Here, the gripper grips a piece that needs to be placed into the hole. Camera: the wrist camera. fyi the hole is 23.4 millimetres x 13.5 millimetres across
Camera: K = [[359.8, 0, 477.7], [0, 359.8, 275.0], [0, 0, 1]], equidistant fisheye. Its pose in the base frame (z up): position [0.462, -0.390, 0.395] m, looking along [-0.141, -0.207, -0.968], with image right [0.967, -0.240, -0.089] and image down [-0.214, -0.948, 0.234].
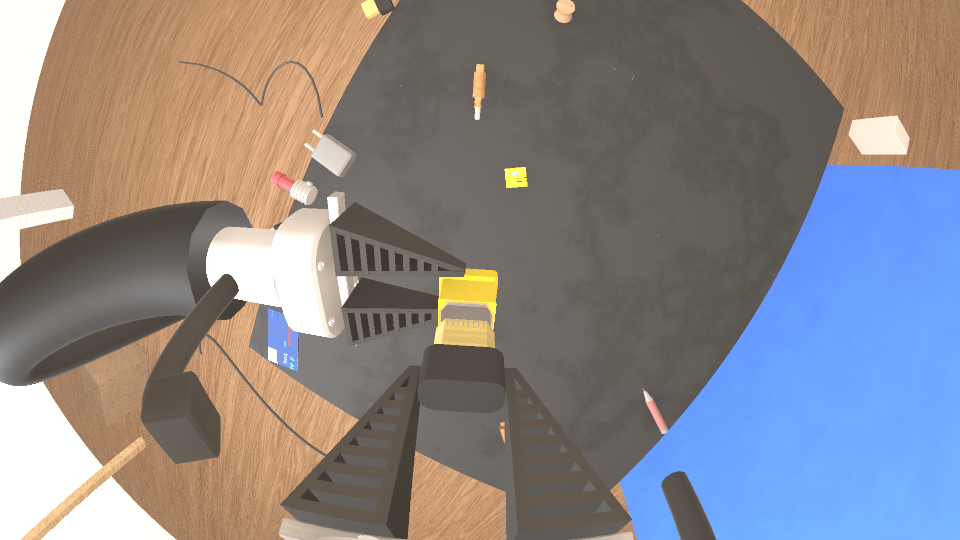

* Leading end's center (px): (465, 332)
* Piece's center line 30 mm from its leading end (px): (461, 388)
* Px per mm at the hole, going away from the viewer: 1.7
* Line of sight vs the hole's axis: 38°
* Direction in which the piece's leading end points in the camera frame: [0.01, -0.52, 0.86]
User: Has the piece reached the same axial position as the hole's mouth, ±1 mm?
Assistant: No
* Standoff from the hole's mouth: 21 mm
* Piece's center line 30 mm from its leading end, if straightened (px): (461, 389)
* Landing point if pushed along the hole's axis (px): (467, 302)
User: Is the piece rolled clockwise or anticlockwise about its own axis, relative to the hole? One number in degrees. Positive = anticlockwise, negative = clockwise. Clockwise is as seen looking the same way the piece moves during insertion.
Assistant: 0
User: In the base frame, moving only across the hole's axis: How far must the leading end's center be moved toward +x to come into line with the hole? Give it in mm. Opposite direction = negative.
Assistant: -2
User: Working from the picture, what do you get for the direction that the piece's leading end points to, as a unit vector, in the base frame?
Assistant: [0.00, 0.31, -0.95]
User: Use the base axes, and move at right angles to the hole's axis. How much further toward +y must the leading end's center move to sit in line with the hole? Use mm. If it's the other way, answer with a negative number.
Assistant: -6
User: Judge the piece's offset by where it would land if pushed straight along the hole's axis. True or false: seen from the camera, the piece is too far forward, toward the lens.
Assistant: True
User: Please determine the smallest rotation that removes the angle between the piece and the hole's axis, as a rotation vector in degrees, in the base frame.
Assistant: [0, 0, 0]
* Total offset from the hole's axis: 7 mm
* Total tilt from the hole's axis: 0°
